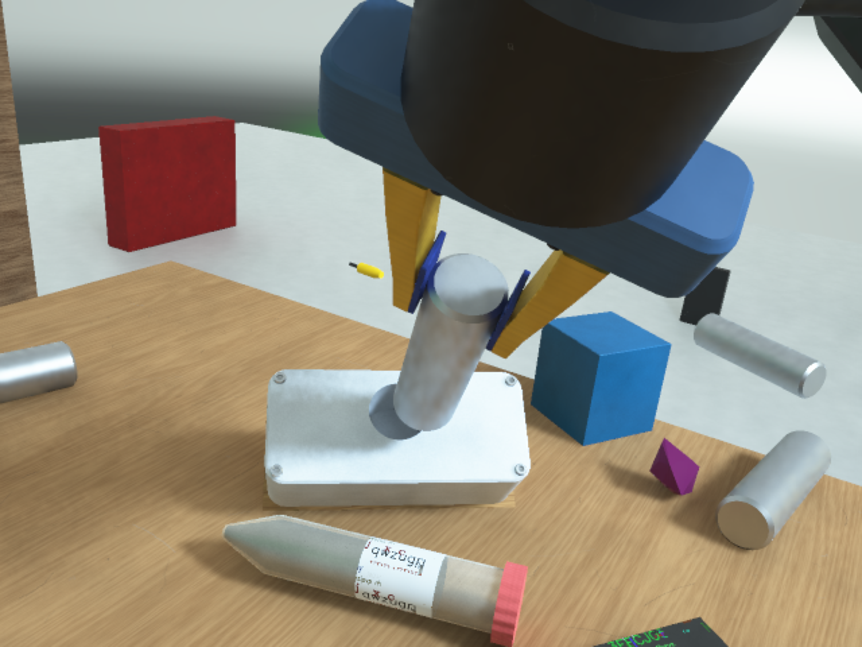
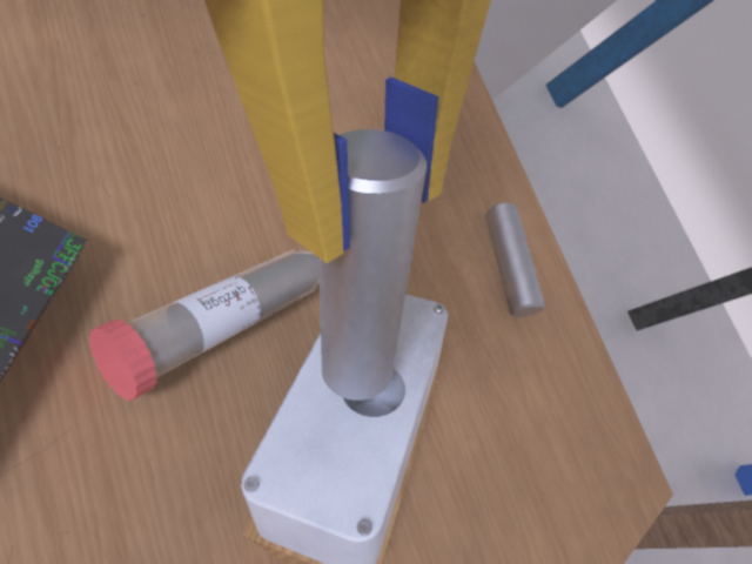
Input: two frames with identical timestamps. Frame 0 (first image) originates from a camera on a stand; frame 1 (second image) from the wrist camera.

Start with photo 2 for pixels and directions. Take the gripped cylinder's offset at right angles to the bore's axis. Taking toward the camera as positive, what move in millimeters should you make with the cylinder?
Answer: -6.8 mm
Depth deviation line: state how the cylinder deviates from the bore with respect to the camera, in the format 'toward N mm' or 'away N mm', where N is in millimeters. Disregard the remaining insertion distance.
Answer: toward 6.8 mm
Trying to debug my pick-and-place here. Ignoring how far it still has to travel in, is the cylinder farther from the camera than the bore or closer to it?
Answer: Closer
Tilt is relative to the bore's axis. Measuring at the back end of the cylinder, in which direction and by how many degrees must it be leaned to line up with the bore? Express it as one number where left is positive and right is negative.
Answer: +2°
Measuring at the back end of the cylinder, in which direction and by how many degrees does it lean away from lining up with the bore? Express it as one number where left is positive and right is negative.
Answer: -2°
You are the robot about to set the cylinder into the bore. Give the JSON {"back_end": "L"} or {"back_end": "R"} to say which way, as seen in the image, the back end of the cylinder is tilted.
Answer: {"back_end": "R"}
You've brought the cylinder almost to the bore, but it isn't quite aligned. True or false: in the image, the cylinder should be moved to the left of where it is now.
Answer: False
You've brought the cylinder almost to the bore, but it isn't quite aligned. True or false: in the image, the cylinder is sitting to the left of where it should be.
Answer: True
